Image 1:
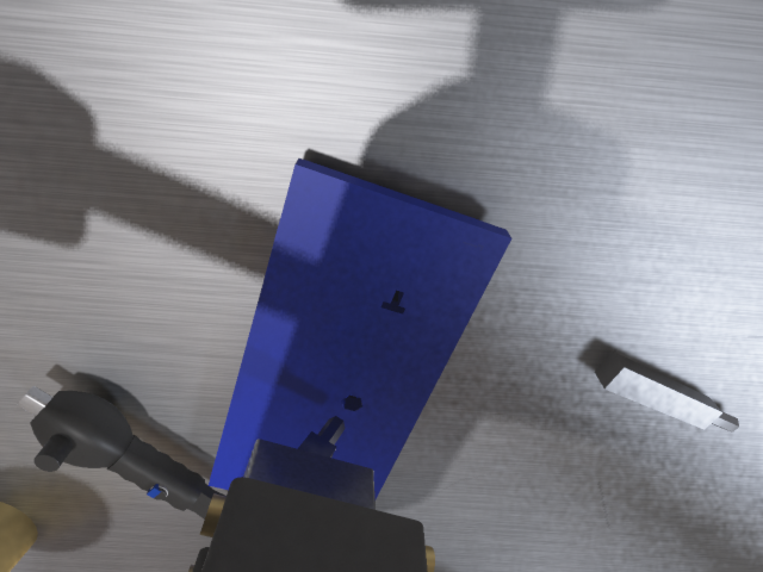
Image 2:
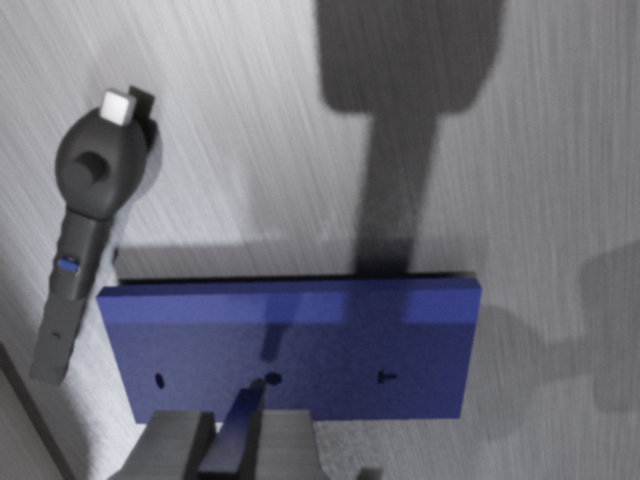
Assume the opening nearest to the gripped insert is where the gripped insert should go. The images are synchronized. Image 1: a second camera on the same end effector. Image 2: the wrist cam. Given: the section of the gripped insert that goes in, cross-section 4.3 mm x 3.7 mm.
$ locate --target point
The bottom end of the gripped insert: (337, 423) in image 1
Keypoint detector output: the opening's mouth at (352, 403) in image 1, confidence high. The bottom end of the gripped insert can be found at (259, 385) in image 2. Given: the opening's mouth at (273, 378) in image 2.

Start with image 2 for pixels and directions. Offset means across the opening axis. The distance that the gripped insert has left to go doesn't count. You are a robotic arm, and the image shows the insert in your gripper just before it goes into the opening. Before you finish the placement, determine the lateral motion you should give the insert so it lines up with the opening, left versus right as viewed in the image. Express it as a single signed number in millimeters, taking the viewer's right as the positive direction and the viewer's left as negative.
+3 mm
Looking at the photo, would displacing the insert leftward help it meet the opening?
No
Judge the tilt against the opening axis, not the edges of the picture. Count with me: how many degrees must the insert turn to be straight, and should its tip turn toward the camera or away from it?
21 degrees, toward the camera.
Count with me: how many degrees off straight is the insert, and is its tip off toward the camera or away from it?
21 degrees, away from the camera.
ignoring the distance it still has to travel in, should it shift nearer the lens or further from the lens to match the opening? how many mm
further from the lens, 2 mm
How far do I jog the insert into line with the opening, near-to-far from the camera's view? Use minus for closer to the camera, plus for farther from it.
+2 mm
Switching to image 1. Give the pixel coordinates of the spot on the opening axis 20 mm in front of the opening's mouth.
(346, 473)
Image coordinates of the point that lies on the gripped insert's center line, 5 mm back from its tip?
(327, 437)
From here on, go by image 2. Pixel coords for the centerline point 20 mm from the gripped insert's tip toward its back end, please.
(242, 428)
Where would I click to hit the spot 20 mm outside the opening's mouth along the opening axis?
(265, 446)
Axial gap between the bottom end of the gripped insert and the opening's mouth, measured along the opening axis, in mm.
4 mm
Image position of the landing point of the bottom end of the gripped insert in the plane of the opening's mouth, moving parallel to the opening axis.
(261, 372)
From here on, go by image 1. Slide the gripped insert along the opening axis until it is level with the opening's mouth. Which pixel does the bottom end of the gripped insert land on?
(338, 409)
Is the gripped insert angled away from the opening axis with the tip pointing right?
yes
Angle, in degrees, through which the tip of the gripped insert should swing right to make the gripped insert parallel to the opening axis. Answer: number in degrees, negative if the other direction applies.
-21
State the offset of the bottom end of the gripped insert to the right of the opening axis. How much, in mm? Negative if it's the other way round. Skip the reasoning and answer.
-3
